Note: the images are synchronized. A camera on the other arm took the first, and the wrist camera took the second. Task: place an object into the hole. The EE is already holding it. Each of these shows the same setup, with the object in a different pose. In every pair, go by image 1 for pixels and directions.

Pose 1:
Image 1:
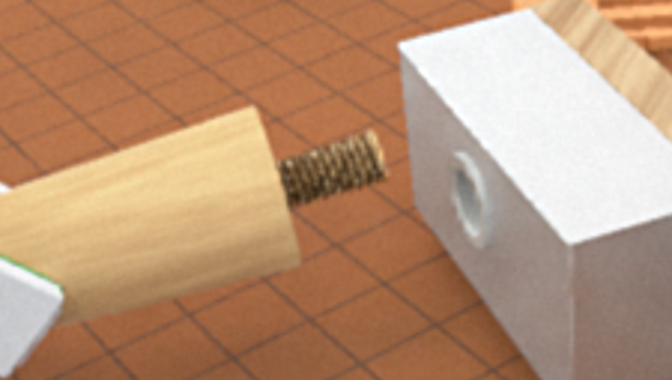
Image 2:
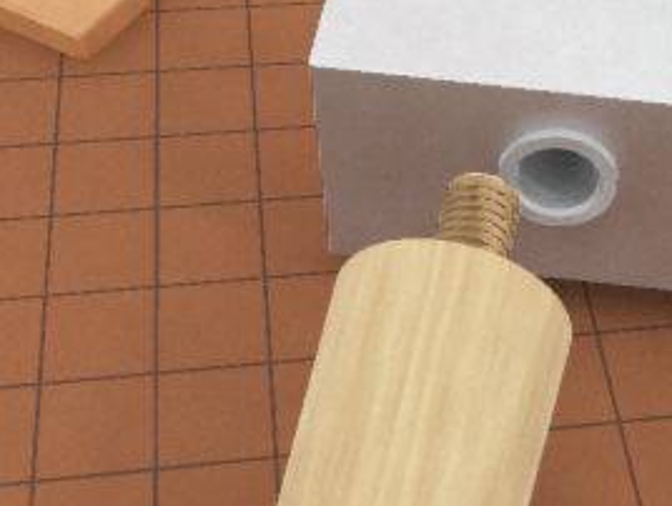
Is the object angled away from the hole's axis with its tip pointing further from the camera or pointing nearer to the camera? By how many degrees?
7° nearer

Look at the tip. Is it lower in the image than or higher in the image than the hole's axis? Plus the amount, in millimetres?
11.7 mm higher

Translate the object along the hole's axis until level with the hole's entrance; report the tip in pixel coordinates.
(442, 138)

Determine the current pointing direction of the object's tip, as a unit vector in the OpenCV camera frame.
[0.95, -0.29, 0.09]

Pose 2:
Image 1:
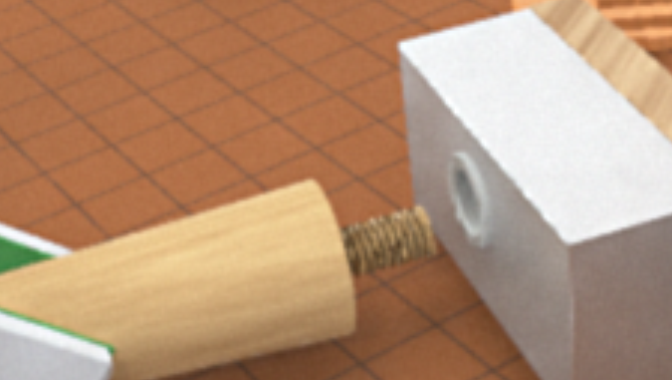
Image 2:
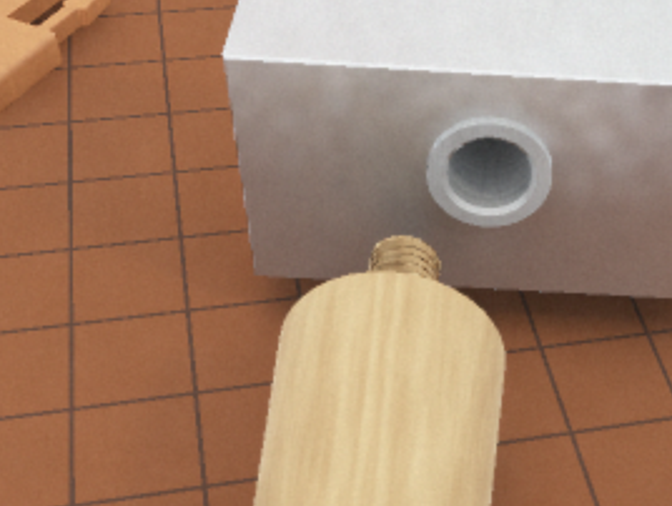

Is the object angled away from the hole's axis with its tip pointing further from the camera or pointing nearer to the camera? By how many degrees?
0°

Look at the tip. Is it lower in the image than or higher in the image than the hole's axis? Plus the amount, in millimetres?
3.2 mm lower

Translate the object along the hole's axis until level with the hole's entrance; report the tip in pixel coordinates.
(446, 225)

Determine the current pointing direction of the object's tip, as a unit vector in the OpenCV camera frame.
[0.94, -0.25, 0.21]
